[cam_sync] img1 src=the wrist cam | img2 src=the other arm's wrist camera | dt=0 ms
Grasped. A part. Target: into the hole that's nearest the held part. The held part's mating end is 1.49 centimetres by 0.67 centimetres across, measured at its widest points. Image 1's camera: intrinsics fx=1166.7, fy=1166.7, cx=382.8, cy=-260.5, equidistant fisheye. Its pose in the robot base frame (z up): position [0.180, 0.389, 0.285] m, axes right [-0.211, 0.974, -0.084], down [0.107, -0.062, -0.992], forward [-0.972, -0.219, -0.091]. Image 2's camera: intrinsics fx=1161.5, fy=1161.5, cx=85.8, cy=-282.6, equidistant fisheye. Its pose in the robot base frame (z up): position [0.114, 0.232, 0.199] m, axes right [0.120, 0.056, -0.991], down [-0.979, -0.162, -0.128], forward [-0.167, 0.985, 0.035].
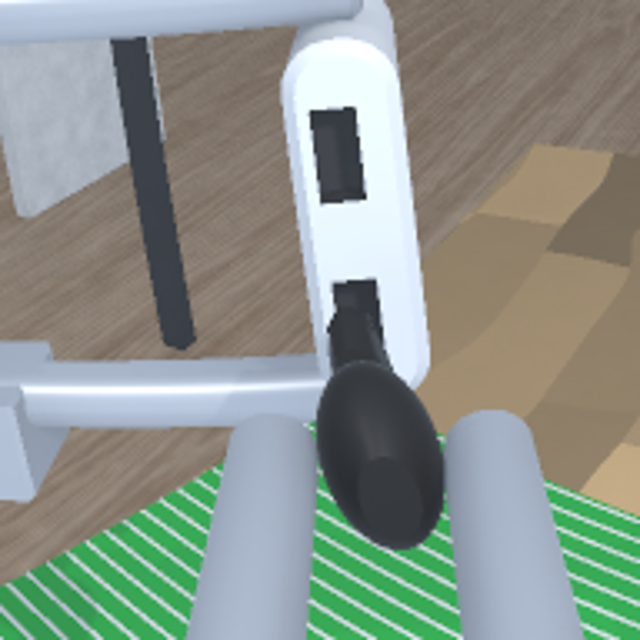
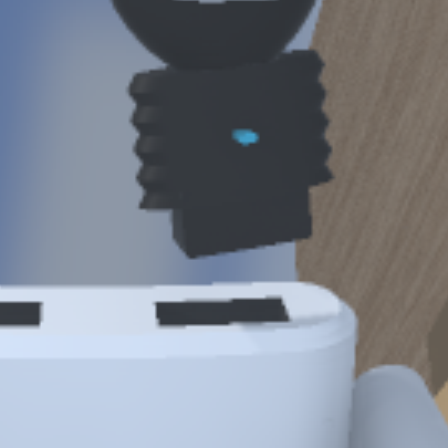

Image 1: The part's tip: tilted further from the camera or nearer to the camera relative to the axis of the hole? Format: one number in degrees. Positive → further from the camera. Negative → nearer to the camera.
6

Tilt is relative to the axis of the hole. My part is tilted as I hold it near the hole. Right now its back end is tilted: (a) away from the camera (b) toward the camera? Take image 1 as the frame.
b

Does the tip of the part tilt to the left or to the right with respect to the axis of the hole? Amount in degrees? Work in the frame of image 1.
5° left

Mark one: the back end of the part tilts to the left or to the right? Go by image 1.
right

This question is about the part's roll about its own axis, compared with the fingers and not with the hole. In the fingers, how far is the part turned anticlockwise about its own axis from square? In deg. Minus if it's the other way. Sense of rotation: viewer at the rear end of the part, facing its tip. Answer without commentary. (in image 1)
14

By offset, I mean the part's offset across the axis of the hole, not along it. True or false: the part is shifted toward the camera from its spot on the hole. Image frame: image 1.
False

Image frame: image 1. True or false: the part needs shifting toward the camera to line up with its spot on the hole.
True

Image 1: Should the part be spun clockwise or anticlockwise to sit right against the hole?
clockwise

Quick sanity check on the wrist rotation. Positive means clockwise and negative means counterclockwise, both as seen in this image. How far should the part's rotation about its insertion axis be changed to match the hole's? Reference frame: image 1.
8°
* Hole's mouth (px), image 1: (359,322)
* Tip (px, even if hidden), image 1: (360,360)
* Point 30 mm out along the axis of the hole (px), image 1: (357,416)
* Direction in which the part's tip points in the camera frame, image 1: [-0.09, 0.15, 0.98]
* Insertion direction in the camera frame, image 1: [-0.01, 0.04, 1.00]
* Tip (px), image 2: (242,242)
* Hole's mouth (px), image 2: (221,312)
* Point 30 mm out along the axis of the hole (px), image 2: (226,71)
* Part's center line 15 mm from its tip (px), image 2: (231,119)
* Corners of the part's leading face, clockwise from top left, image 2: (177,244), (292,225), (309,238), (189,259)
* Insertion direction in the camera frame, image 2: [0.00, 1.00, -0.07]
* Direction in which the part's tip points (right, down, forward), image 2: [0.10, 0.98, -0.16]
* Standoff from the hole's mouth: 9.1 mm
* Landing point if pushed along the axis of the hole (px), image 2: (240,311)
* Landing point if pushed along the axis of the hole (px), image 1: (361,334)

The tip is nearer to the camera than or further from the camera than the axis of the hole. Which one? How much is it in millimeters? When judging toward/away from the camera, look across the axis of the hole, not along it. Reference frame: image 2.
0.3 mm further

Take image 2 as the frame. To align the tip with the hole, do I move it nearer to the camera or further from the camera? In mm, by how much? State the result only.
0.3 mm nearer

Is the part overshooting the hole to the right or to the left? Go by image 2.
right
